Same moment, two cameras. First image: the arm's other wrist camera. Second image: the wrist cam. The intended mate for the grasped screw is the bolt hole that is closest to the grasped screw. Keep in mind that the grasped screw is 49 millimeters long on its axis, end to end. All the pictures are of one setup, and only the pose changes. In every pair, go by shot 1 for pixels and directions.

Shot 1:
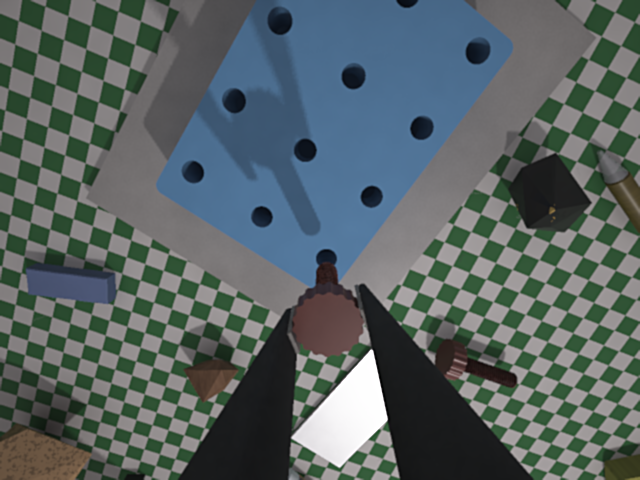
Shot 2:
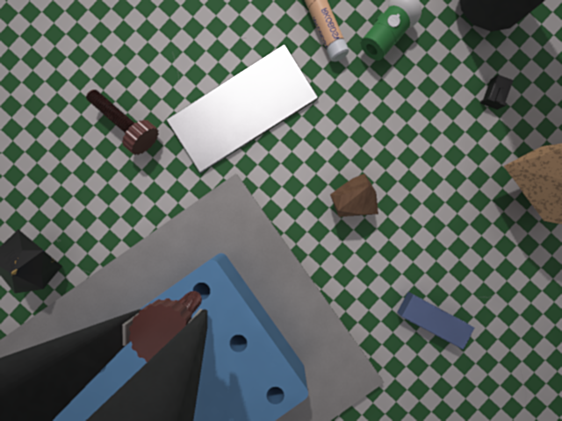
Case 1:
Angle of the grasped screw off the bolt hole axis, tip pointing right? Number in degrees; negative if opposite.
0.0
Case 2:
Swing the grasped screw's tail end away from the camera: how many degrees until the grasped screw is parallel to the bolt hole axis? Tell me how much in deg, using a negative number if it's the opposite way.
0.0
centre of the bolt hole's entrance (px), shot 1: [326, 258]

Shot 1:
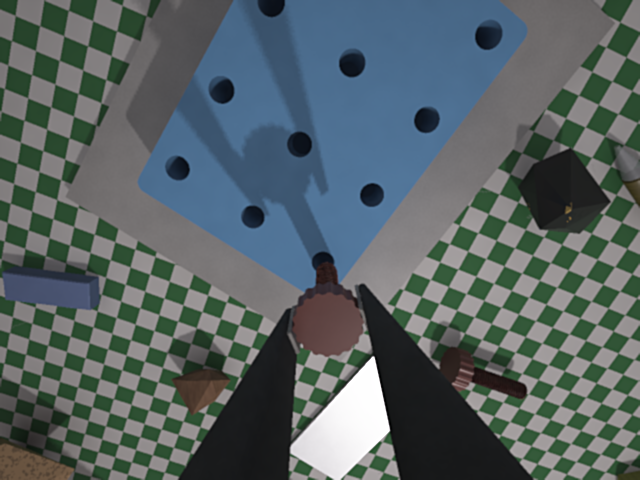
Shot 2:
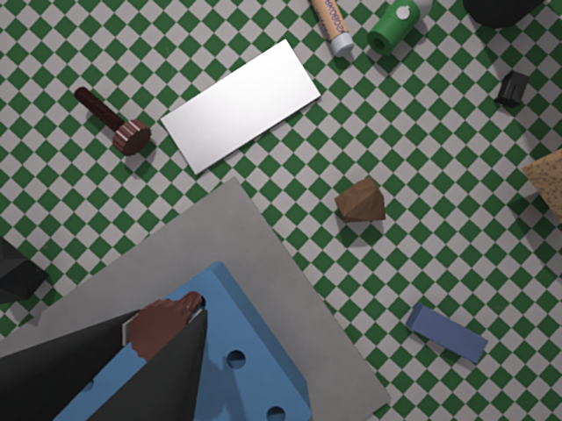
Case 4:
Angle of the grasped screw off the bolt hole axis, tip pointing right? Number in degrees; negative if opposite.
0.0
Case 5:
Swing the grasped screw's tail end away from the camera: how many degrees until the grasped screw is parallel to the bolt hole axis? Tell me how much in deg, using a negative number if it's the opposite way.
0.0
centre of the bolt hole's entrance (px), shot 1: [323, 262]

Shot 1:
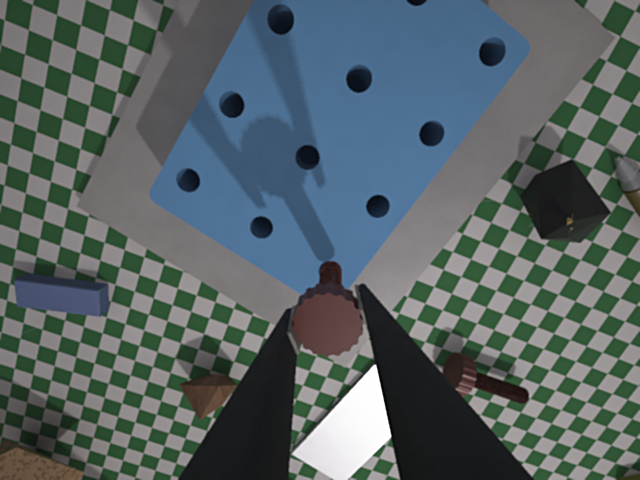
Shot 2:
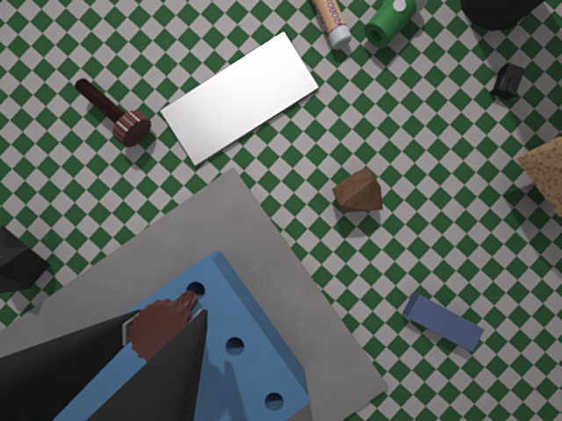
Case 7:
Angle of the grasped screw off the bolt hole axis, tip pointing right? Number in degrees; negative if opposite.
2.7
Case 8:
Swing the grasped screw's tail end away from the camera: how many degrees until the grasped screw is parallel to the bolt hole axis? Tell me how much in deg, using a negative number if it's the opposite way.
-0.7
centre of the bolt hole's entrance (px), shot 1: [329, 271]

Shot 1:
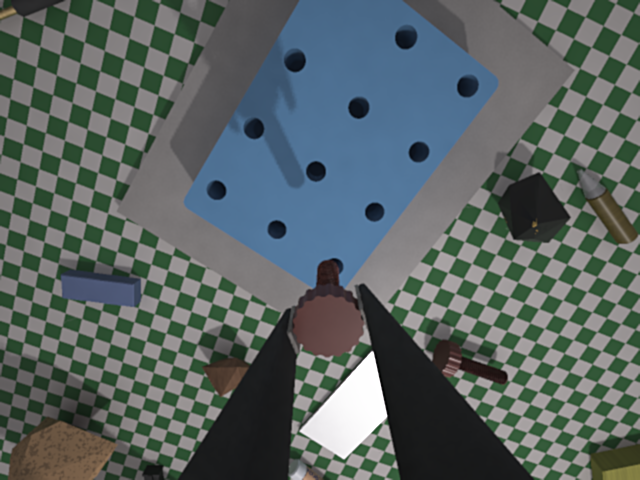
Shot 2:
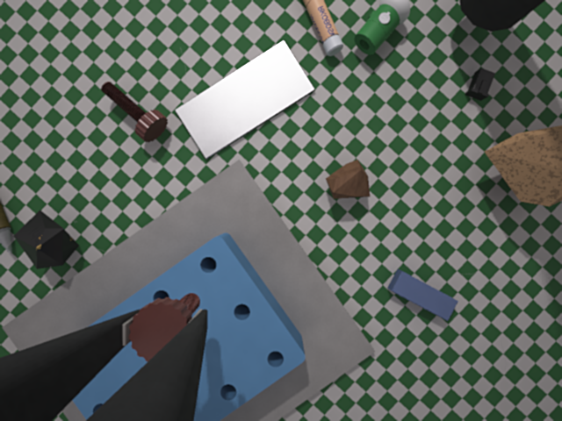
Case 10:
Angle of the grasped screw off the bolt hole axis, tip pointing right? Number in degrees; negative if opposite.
0.4
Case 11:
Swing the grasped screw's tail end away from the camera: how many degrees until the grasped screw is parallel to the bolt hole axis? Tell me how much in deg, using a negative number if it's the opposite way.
-2.7
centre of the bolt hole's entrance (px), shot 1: [334, 266]
